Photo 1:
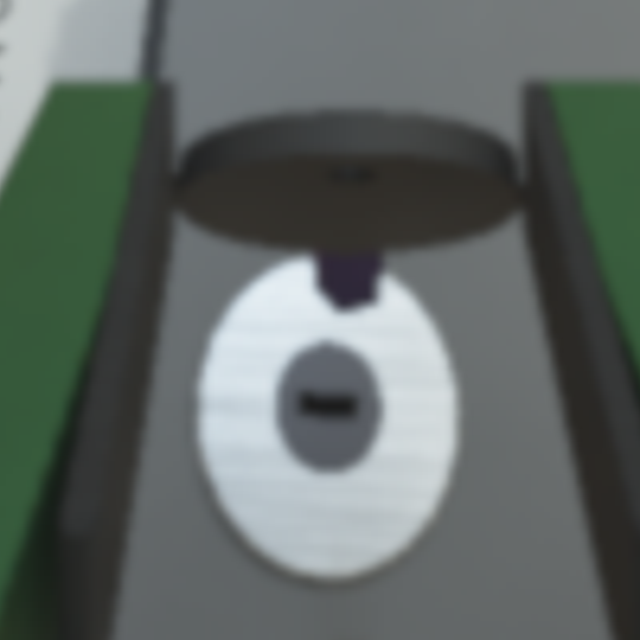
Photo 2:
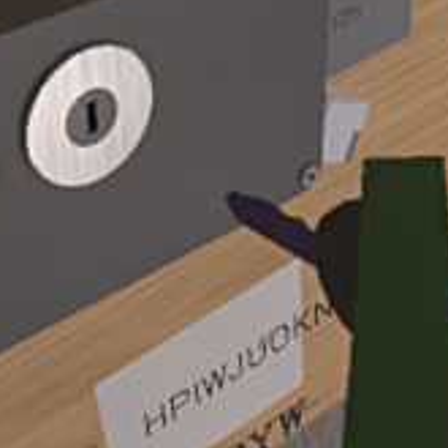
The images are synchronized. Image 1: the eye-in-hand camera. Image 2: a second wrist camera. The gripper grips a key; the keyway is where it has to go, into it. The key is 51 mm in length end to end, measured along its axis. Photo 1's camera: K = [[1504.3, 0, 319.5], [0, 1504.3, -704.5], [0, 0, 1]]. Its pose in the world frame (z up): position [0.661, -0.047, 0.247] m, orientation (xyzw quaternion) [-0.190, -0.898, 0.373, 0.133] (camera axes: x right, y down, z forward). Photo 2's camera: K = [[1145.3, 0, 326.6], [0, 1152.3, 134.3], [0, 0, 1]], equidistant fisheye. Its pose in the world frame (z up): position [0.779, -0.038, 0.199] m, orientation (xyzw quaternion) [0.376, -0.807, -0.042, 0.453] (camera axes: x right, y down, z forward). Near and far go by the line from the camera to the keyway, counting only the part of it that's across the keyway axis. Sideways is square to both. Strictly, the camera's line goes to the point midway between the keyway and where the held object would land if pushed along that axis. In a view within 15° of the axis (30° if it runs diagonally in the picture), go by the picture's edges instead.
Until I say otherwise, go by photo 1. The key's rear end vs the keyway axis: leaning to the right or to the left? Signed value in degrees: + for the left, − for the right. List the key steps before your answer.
Tip at (343, 300)
50 mm back along its center line: (350, 132)
If it were straight, that would be at (415, 125)
The difference has a component of 65.0 px to the left
At about 13.26 px/mm, that's 65.0 / 13.26 = 4.9 mm
Its rear end leans asin(4.9 / 50) = 6° that way, so its tip points to the right
So: 6
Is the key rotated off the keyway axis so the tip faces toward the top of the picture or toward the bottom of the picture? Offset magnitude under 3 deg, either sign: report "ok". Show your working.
Tip at (343, 300)
50 mm back along its center line: (350, 132)
If it were straight, that would be at (415, 125)
The difference has a component of 8.5 px toward the bottom of the picture
At about 14.56 px/mm, that's 8.5 / 14.56 = 0.6 mm
Its rear end leans asin(0.6 / 50) = 1° that way, so its tip points toward the top of the picture
So: ok
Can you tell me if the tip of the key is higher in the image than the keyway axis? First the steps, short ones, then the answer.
Tip at (343, 300), keyway at (328, 405)
Gap along the axis ≈ 41.5 mm
Pushed straight in, it lands at (304, 394)
Its miss has a component of 11.1 px toward the top of the picture
Scale that way ≈ 10.47 px/mm
Offset = 11.1 / 10.47 = 1.1 mm
So: Yes
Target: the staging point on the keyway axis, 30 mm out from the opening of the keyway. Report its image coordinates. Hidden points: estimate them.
(358, 342)
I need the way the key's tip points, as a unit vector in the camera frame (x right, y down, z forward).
[0.00, 0.72, 0.70]
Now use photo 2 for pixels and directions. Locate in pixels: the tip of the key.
(230, 197)
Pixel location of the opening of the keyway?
(91, 117)
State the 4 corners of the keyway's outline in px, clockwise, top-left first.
(85, 103), (95, 99), (98, 130), (88, 135)
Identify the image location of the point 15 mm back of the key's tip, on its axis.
(287, 230)
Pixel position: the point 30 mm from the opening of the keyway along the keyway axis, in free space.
(185, 183)
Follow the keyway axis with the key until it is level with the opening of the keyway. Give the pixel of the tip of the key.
(94, 103)
